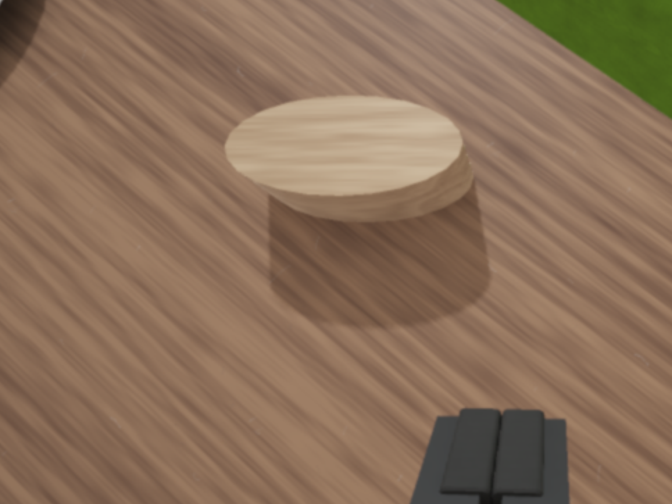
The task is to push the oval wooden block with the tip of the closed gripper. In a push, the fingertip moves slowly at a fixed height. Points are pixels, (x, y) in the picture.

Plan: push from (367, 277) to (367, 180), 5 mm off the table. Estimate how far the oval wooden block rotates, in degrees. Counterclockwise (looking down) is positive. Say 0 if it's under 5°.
0
